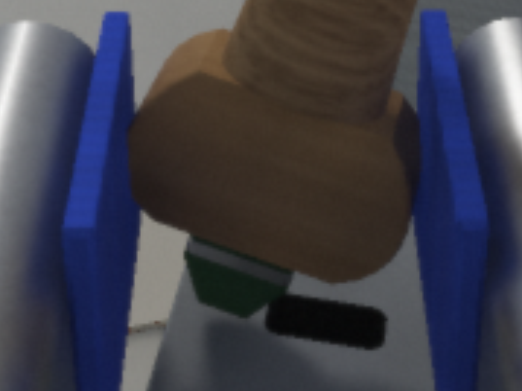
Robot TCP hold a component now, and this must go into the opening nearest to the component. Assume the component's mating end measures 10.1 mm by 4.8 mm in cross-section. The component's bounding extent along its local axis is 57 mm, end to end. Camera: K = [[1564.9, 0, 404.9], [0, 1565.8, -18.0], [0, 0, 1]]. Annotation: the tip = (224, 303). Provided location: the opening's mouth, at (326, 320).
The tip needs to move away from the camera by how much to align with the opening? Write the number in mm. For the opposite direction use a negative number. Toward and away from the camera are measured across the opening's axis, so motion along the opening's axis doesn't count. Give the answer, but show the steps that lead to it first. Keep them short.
Tip at (224, 303), opening at (326, 320)
Gap along the axis ≈ 1.6 mm
Pushed straight in, it lands at (223, 316)
Its miss has a component of 9.2 px nearer to the camera
Scale that way ≈ 7.05 px/mm
Offset = 9.2 / 7.05 = 1.3 mm
=> +1.3
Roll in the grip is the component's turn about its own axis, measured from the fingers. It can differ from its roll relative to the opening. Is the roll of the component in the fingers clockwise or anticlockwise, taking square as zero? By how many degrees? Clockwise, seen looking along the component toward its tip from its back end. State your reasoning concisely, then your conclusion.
Across its tip, its midline runs from (199, 293) to (250, 312)
Square in the fingers, that would run from (198, 297) to (251, 308)
So it's rolled about 12° clockwise
=> clockwise, 12°
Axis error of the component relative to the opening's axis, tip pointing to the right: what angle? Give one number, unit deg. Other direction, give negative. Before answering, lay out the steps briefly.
Tip at (224, 303)
30 mm back along its center line: (318, 39)
If it were straight, that would be at (259, 26)
The difference has a component of 60.7 px to the right
At about 11.86 px/mm, that's 60.7 / 11.86 = 5.1 mm
Its back end leans asin(5.1 / 30) = 10° that way, so its tip points to the left
=> -10
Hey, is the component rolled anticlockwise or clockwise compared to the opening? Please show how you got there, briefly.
Across its tip, its midline runs from (199, 293) to (250, 312)
Matched to the opening, that would run from (198, 295) to (250, 310)
So it's rolled about 4° clockwise
=> clockwise
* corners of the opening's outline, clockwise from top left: (271, 290), (388, 309), (383, 352), (261, 332)
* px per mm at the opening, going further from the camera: 7.0
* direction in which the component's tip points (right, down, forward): [-0.32, 0.83, 0.45]
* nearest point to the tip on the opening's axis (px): (328, 307)
